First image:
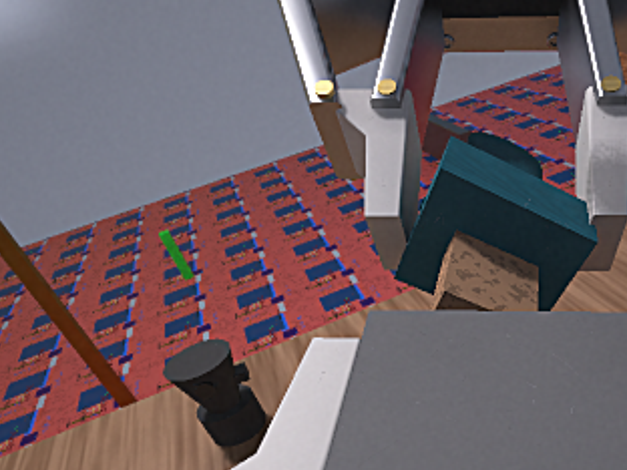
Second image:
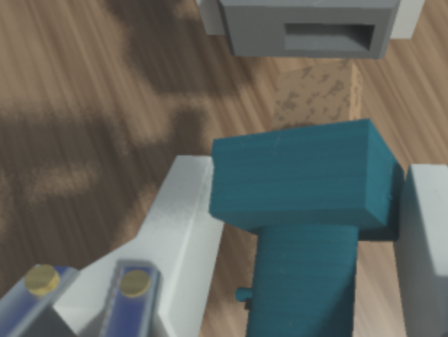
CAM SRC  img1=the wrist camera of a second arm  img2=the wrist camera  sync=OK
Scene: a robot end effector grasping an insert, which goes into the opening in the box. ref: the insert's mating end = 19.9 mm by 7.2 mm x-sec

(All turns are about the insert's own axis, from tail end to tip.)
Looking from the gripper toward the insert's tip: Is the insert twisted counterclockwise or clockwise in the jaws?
Counterclockwise
